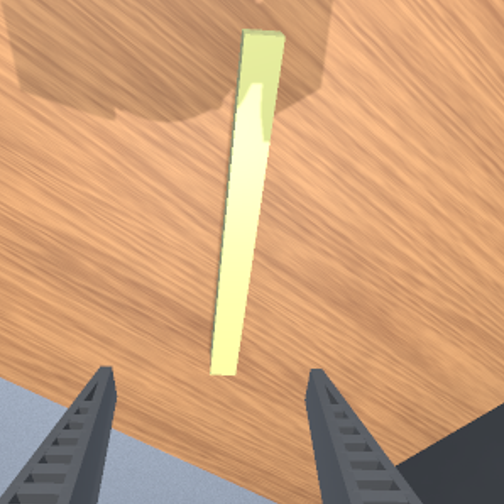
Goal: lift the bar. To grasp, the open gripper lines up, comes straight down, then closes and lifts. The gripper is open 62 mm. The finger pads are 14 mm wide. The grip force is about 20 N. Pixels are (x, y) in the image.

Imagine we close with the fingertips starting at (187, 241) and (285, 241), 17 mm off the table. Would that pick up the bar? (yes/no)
yes
